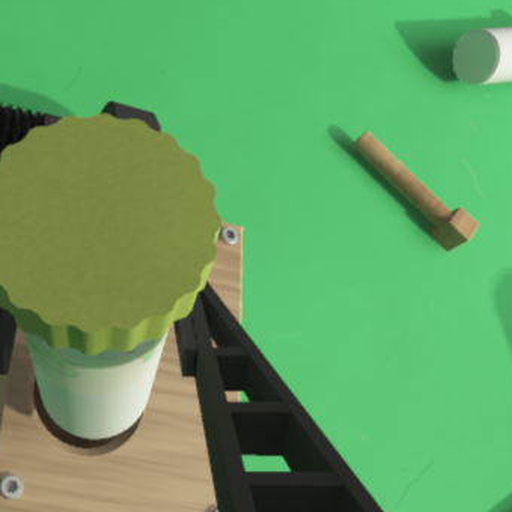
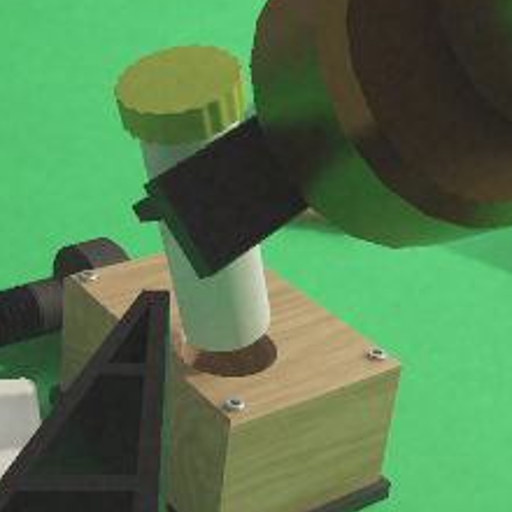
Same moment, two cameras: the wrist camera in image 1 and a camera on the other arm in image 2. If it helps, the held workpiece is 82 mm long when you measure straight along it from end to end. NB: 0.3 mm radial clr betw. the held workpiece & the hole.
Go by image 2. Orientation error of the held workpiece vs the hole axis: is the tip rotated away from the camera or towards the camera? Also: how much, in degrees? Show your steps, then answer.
If it were straight, the held workpiece would be seen about 59° from end-on
It's seen about 47° from end-on
Its tail end leans 59 - 47 = 12° towards the camera, so its tip points away from the camera
Answer: Away, 12°

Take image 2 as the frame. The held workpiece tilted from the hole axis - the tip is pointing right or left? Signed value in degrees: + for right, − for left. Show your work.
Tip at [226, 322]
50 mm back along its center line: [198, 182]
If it were straight, that would be at [245, 162]
The difference has a component of 42.9 px left
At about 3.82 px/mm, that's 42.9 / 3.82 = 11.2 mm
Its tail end leans asin(11.2 / 50) = 13° that way, so its tip points right
Answer: 13

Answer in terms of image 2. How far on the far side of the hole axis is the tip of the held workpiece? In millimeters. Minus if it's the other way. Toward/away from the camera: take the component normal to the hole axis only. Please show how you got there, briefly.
Image 2: tip at [226, 322], hole at [226, 347]
Image 1: tip at [94, 384], hole at [87, 393]
Let g be the gap along the axis, d the offset away from image 2's camera, and s the offset to the right in image 2
s ≈ -0.6 mm
In image 2 it looks 7.1 mm out along the axis: 0.84 g + 0.54 d = 7.1
In image 1 it looks 2.6 mm out along the axis: 0.38 g + 0.92 d + 0.08 s = 2.6
Solving: g = 9.0 mm, d = -0.8 mm
Answer: -0.8
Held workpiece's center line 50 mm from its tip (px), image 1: [95, 305]
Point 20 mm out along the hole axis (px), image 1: [115, 371]
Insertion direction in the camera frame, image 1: [-0.32, 0.38, 0.87]
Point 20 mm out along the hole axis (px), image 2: [232, 287]
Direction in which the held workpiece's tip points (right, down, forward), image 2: [0.16, 0.77, 0.61]
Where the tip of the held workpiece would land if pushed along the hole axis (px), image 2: [224, 349]
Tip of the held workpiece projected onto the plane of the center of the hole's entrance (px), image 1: [83, 393]
